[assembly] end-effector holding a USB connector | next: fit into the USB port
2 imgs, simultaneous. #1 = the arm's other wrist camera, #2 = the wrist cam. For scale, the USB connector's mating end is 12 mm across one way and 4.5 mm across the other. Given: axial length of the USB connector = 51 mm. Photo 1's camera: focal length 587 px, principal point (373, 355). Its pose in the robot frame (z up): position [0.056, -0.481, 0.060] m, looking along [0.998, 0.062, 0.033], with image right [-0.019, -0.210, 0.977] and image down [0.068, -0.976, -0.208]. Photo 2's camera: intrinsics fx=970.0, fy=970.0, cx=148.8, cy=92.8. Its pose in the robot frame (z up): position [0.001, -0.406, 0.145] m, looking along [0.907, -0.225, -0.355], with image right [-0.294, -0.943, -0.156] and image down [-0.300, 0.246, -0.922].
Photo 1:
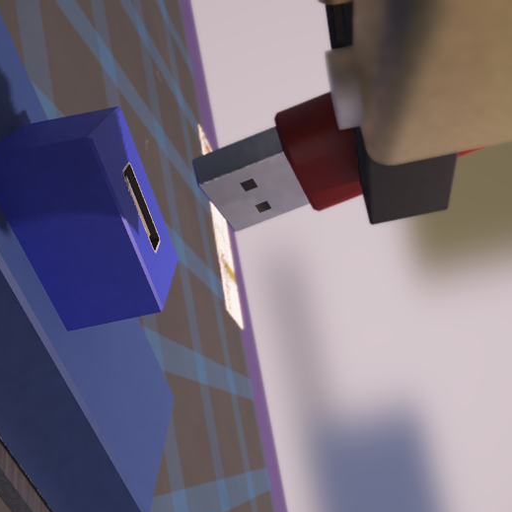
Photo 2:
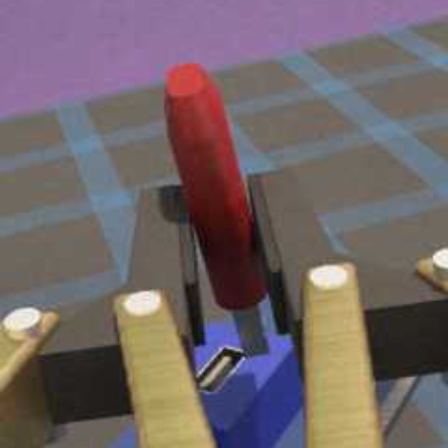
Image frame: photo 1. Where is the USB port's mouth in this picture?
(142, 208)

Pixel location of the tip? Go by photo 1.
(214, 198)

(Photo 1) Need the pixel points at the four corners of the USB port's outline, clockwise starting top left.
(129, 163), (159, 239), (154, 251), (122, 173)

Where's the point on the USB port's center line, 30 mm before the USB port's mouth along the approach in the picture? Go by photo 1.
(333, 169)

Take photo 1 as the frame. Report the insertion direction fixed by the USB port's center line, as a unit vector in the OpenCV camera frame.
[-0.98, 0.21, -0.03]

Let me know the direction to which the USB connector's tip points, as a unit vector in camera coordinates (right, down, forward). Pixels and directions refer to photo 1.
[-0.94, 0.34, 0.07]

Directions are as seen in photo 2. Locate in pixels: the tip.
(253, 331)

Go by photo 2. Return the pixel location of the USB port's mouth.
(218, 369)

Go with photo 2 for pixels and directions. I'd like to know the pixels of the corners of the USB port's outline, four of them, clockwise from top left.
(223, 347), (246, 353), (213, 393), (189, 386)

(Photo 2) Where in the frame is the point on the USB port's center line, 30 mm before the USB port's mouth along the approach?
(196, 227)

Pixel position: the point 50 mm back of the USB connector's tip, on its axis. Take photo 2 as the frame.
(187, 86)

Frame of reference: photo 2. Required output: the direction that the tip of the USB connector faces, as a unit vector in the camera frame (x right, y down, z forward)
[0.25, 0.84, 0.48]

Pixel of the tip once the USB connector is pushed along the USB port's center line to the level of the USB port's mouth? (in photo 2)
(261, 392)

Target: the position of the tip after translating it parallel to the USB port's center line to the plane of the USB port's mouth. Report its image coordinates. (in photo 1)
(121, 217)

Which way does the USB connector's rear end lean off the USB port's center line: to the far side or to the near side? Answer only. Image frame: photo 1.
near side

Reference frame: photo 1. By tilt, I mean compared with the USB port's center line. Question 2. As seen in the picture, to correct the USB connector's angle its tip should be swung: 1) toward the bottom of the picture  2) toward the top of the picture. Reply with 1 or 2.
2

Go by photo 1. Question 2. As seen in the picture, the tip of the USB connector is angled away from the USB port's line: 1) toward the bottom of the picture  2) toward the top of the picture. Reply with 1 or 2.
1

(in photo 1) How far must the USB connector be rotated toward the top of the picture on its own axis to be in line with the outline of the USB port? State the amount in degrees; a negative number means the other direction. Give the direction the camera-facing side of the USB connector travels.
35

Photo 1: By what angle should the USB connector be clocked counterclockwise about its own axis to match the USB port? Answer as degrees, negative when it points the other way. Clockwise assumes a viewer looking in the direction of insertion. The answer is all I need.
-35

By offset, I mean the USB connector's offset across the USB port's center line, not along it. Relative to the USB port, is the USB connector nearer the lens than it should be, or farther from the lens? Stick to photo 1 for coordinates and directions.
Nearer

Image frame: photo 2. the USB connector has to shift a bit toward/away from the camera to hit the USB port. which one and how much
away, 8 mm

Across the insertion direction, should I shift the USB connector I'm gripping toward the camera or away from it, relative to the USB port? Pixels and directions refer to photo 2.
I should shift it away from the camera.
